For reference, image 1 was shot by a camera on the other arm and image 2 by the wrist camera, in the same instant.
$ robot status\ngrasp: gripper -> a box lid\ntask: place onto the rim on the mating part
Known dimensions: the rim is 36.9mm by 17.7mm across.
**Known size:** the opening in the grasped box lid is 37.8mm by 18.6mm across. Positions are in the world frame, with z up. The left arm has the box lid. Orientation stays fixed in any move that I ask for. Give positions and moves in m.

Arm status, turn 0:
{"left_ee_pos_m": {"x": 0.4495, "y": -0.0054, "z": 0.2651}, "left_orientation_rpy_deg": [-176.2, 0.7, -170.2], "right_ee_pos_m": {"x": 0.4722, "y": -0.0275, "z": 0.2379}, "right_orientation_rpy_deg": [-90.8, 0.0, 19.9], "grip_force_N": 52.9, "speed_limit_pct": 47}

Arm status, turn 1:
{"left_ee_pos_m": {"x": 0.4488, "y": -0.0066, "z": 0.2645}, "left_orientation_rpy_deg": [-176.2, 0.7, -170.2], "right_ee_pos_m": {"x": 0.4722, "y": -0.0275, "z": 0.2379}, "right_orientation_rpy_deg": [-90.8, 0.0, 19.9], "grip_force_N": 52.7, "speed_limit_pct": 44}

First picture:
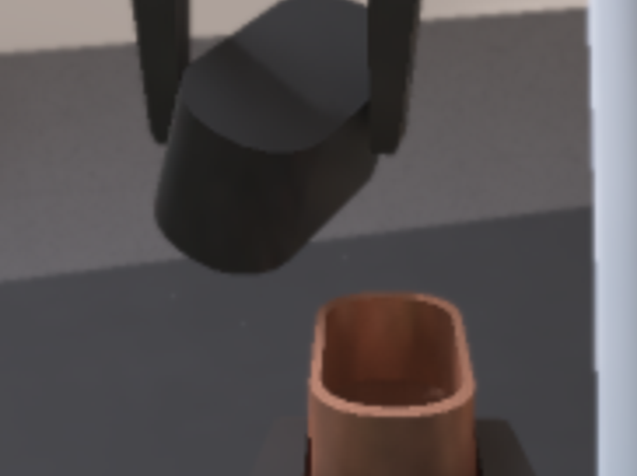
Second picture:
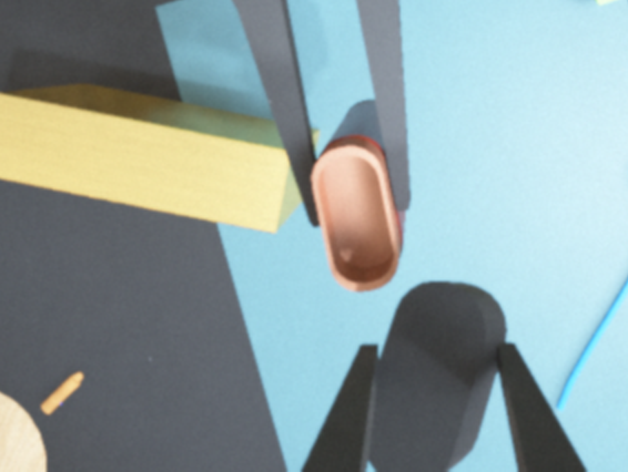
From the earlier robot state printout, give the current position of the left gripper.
{"x": 0.4488, "y": -0.0066, "z": 0.2645}
